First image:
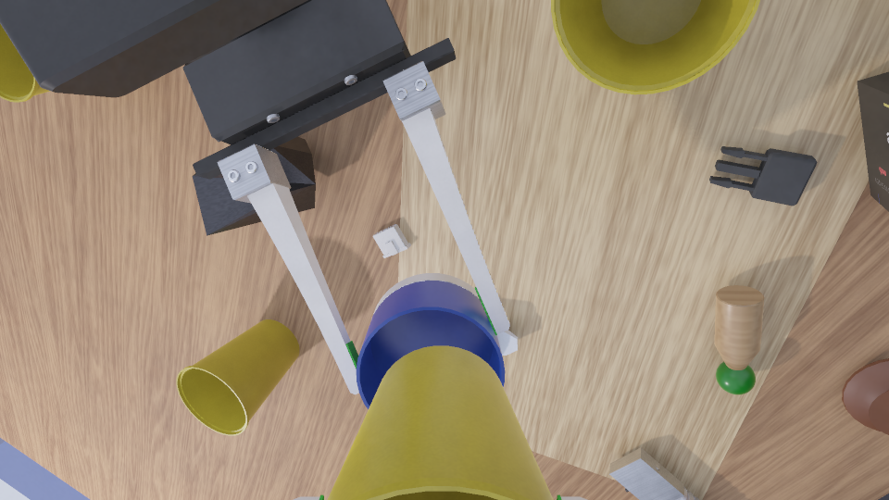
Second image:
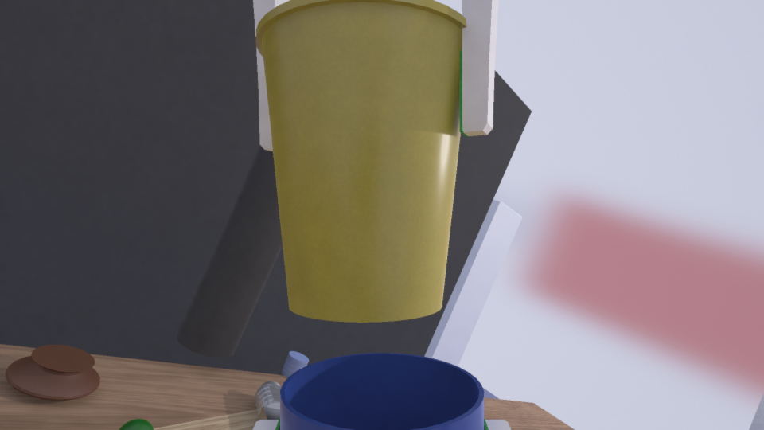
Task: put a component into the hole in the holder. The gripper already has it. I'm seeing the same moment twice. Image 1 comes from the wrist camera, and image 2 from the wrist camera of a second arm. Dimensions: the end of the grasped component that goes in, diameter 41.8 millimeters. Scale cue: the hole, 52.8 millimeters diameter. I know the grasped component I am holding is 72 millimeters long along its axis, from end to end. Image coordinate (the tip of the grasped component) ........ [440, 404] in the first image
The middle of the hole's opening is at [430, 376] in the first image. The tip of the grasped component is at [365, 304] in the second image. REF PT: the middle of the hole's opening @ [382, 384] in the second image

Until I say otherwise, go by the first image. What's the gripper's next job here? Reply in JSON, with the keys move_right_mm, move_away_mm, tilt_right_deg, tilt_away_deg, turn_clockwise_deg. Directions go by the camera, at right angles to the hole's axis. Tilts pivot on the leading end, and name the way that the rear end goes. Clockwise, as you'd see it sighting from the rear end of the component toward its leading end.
{"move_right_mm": -3.8, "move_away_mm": 2.5, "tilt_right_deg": 0, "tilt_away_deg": 0, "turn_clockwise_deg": 0}

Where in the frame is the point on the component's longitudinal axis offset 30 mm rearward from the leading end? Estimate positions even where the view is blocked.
[440, 467]

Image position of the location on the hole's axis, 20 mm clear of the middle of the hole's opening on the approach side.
[429, 406]

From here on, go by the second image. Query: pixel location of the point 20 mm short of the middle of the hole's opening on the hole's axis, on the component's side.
[382, 311]

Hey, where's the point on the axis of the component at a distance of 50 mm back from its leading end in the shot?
[366, 124]

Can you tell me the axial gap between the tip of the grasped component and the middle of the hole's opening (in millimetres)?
22.3 mm

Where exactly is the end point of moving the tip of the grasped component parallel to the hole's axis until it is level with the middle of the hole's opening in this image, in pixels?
[365, 384]

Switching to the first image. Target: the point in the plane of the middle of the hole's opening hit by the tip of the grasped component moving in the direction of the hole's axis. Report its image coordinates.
[441, 370]

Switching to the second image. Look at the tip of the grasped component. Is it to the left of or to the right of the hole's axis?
Left

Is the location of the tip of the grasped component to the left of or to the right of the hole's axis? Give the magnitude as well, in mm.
Left, 4.5 mm
